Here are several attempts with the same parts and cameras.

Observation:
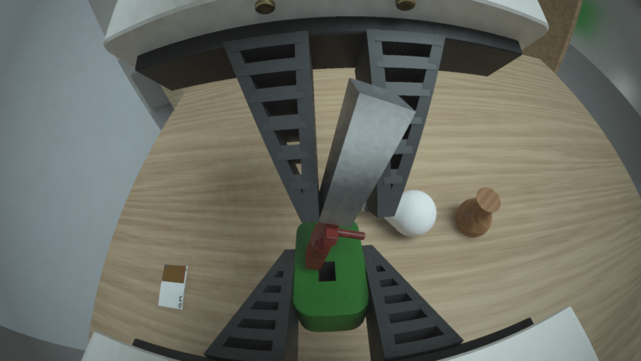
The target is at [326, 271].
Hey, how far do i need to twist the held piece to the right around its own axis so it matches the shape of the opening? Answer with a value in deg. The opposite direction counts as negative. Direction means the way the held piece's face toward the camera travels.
0
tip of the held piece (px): [312, 261]
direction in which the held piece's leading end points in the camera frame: [-0.27, 0.80, 0.54]

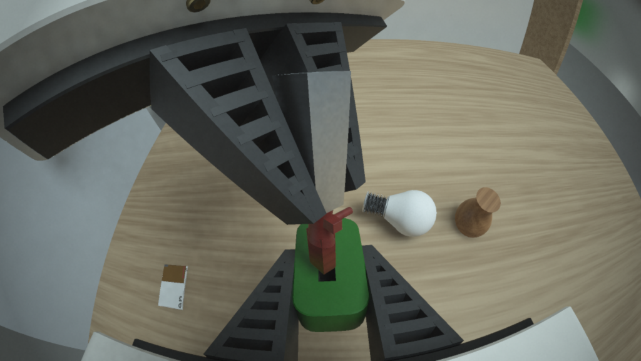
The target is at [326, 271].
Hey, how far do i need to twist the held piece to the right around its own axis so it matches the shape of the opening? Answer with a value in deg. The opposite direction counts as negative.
-38
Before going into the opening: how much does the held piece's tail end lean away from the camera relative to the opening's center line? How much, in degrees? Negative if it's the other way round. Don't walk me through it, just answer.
10
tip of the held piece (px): [322, 265]
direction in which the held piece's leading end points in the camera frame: [0.05, 0.90, 0.43]

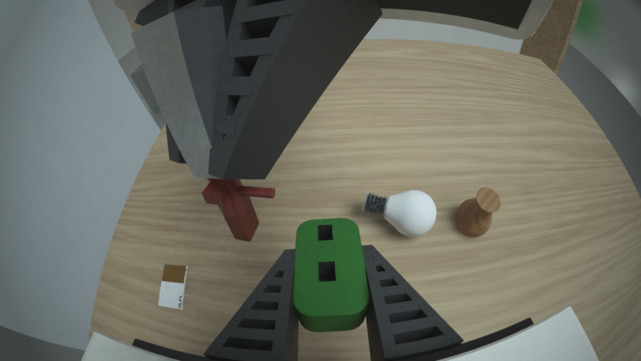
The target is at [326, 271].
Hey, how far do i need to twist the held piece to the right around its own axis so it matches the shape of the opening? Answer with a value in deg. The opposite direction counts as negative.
13
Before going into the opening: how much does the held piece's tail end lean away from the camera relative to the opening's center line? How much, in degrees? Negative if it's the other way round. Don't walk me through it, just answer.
-2
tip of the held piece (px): [248, 232]
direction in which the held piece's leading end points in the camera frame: [0.09, 0.79, 0.61]

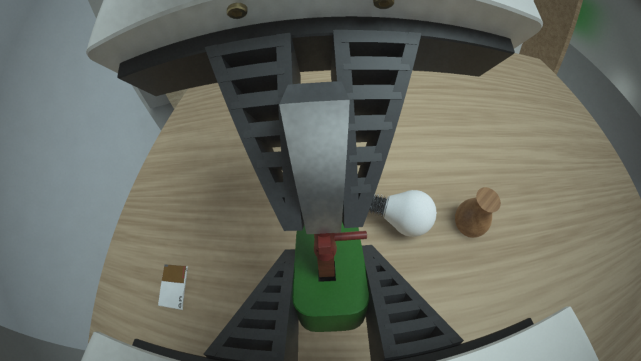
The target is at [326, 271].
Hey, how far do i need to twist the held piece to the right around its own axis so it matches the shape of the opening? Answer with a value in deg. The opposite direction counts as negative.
0
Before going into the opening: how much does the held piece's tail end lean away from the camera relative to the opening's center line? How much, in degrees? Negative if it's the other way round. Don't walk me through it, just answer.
0
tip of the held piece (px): [326, 268]
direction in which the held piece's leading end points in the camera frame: [0.05, 0.81, 0.58]

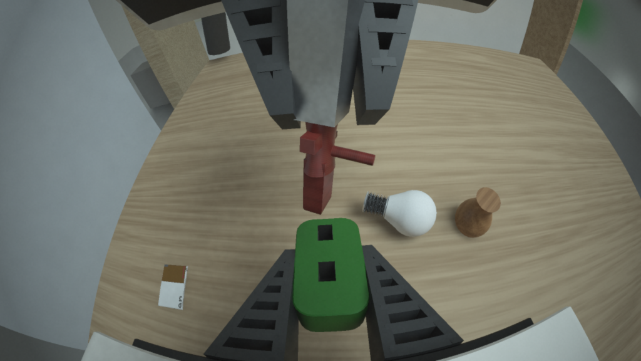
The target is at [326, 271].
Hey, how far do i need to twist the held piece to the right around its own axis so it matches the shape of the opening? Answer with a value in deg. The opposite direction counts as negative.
22
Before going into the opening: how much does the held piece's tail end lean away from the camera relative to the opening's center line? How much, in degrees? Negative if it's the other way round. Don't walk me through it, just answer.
1
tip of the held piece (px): [317, 204]
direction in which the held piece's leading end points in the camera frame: [-0.05, 0.83, 0.55]

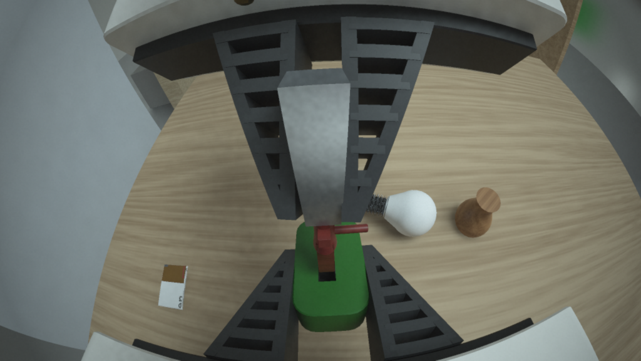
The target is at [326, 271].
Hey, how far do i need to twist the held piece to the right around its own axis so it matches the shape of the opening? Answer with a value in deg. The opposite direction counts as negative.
0
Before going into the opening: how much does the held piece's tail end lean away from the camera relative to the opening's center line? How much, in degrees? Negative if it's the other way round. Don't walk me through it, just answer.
0
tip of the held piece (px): [326, 263]
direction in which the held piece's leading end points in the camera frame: [0.05, 0.81, 0.59]

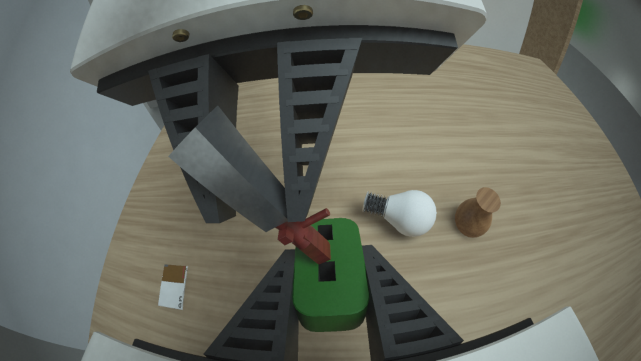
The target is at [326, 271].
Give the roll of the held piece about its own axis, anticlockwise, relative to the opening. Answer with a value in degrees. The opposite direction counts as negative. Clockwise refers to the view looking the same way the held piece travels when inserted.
0
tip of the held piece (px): [325, 254]
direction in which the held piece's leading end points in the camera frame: [0.57, 0.66, 0.48]

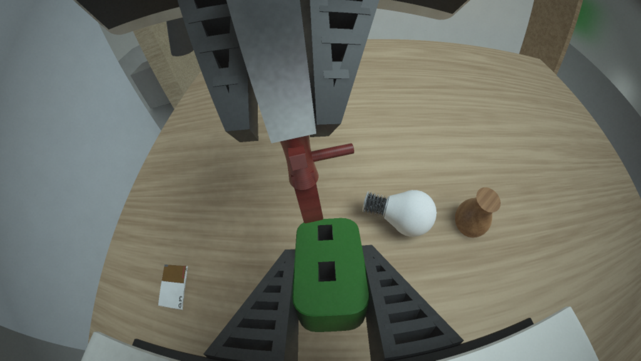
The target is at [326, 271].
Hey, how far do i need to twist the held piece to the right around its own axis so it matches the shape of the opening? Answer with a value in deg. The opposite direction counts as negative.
-8
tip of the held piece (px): [312, 213]
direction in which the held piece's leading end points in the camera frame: [0.15, 0.80, 0.57]
